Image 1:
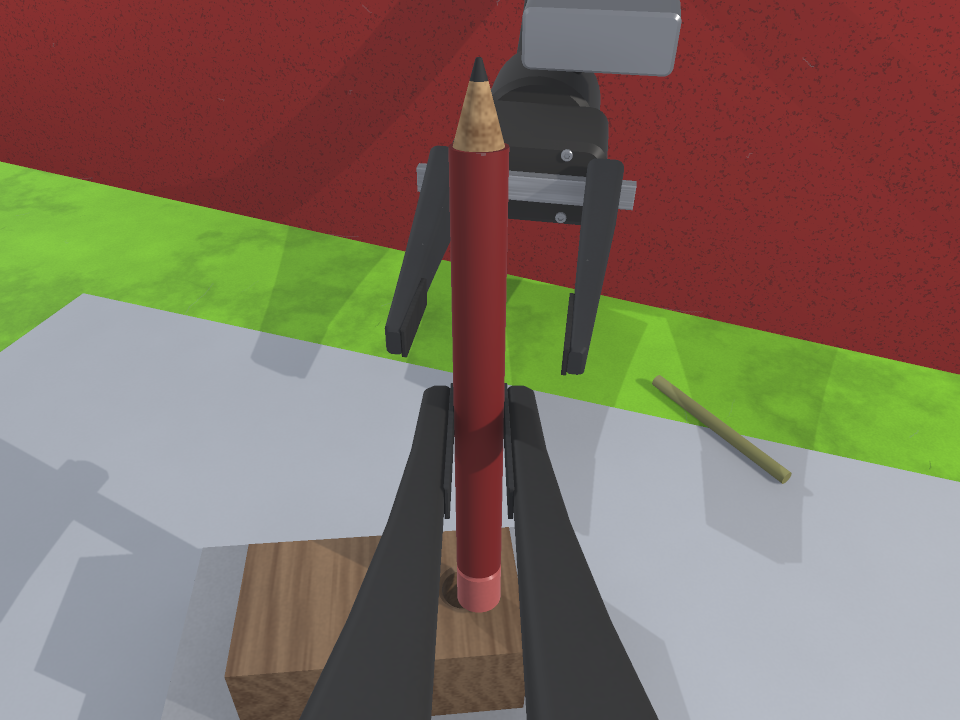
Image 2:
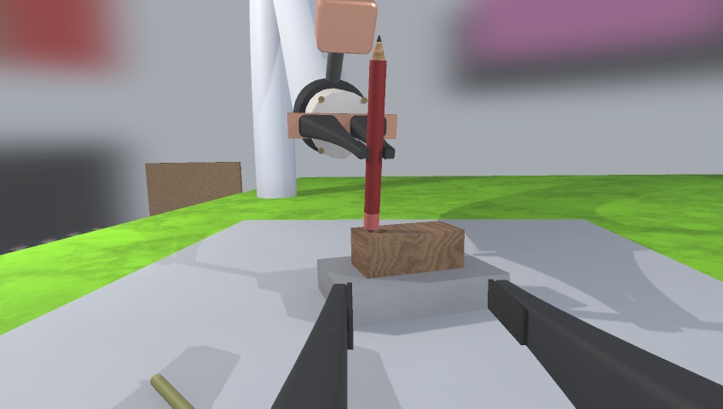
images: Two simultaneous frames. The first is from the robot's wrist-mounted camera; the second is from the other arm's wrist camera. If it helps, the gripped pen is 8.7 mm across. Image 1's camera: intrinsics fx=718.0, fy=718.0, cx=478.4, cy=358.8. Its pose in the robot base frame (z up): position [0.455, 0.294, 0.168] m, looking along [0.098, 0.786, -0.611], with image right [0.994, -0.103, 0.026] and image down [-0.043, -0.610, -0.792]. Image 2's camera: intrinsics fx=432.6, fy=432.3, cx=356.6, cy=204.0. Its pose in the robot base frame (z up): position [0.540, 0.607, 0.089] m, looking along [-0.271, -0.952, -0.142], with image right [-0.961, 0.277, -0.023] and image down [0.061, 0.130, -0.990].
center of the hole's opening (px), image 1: (463, 586)
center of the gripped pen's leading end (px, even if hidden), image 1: (478, 599)
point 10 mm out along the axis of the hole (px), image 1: (464, 556)
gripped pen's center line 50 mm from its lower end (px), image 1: (478, 387)
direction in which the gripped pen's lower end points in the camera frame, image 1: [0.00, 0.88, 0.48]
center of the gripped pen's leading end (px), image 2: (371, 229)
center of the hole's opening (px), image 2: (377, 231)
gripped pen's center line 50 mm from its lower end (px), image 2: (374, 140)
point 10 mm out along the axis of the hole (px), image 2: (377, 213)
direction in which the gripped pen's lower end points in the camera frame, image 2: [-0.03, 0.96, 0.29]
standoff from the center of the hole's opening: 0.7 mm
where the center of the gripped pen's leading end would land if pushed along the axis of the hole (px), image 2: (371, 230)
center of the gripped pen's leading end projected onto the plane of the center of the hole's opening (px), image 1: (478, 601)
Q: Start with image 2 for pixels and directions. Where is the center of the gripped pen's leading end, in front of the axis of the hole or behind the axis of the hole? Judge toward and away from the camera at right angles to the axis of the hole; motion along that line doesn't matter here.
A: behind
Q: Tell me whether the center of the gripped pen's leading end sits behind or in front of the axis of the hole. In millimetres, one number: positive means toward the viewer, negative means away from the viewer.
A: -2.6
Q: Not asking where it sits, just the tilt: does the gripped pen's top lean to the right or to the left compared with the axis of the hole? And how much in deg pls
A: right, 3°
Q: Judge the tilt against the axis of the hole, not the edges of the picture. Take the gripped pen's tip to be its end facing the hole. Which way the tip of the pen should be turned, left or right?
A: It should be turned to the right.
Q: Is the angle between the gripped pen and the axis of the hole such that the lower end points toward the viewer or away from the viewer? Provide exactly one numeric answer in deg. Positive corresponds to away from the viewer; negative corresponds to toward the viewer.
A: +8
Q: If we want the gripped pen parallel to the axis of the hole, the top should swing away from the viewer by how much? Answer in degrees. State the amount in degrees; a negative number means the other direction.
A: +8
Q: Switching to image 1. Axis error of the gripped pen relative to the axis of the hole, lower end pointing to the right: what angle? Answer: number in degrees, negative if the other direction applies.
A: +2
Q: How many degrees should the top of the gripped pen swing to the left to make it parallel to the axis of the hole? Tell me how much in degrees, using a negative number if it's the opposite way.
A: -2
